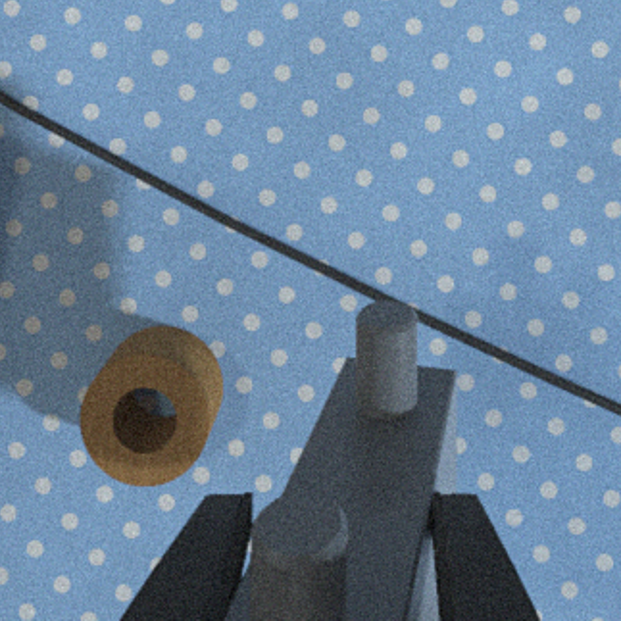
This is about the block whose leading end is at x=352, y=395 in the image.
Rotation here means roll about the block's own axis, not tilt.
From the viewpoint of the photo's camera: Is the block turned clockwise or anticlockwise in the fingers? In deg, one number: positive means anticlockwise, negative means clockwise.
-12

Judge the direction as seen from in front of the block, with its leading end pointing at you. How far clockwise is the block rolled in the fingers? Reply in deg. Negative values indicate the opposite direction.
12

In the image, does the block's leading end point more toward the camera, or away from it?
toward
